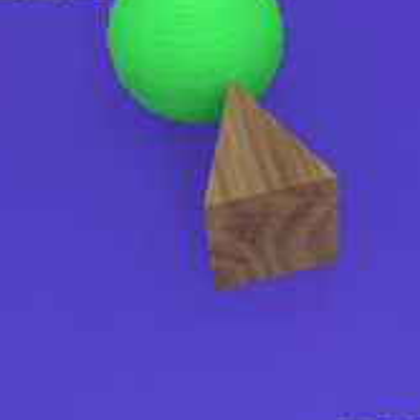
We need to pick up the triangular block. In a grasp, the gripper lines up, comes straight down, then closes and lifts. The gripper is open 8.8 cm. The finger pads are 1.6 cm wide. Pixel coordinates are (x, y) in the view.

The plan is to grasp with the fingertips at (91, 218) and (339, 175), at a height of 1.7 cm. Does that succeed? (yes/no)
yes
